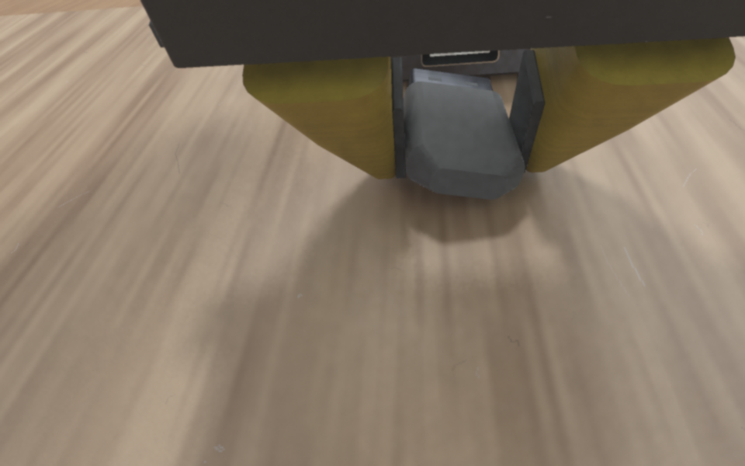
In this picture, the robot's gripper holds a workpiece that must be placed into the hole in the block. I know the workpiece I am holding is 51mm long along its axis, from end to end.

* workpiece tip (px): [448, 84]
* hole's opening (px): [460, 52]
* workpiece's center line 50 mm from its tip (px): [467, 182]
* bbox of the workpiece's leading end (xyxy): [407, 67, 490, 100]
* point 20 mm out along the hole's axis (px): [466, 79]
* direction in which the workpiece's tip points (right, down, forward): [0.02, -0.65, 0.76]
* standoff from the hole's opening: 18.0 mm
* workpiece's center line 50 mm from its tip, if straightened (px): [467, 182]
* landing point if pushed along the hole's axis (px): [444, 59]
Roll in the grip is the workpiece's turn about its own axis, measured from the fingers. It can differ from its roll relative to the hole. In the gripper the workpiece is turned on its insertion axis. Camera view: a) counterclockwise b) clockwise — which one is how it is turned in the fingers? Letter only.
b
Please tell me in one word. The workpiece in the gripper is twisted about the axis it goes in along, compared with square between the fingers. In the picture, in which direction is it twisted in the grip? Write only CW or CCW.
CW
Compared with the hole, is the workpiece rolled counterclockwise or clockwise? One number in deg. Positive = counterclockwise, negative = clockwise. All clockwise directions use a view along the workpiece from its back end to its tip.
-12
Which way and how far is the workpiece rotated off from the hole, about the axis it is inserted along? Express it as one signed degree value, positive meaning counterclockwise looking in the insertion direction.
-12°
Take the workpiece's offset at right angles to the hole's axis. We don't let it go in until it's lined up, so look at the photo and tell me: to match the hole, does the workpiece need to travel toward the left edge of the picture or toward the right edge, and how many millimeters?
Toward the right edge, 5.3 mm
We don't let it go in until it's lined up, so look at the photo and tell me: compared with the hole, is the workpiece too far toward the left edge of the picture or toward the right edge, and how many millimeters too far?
Toward the left edge, 5.3 mm
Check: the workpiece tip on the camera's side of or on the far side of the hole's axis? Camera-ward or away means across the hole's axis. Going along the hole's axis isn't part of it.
far side
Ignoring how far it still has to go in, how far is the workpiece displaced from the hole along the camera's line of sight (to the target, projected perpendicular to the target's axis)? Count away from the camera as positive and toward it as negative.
+0.9 mm
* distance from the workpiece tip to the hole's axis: 5.3 mm
